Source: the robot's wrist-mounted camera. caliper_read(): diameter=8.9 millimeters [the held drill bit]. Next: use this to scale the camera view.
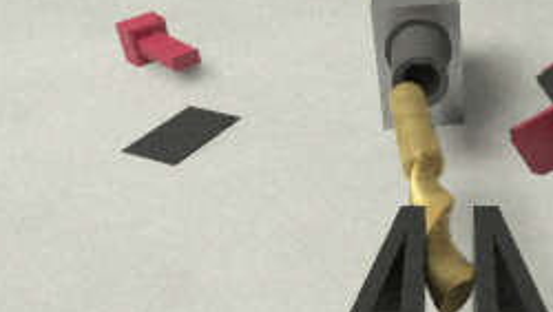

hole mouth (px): [420, 82]
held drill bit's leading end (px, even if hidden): [406, 97]
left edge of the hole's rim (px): [400, 83]
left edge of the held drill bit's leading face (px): [392, 99]
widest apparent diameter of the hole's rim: 40 px
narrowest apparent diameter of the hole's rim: 36 px
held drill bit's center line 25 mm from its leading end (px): [419, 149]
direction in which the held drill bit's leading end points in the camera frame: [-0.14, -0.56, 0.81]
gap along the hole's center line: 10.3 mm
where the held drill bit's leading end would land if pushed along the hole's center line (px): [406, 79]
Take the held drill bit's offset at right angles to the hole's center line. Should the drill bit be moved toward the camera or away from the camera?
away from the camera
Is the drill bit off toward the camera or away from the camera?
toward the camera
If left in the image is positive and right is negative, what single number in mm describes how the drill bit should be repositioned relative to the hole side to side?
-3.6 mm
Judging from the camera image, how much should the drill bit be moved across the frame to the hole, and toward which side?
3.6 mm toward the right
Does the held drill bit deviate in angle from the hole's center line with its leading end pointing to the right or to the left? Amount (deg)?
left, 5°
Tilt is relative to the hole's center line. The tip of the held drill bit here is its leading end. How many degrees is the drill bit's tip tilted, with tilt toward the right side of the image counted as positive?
-5°
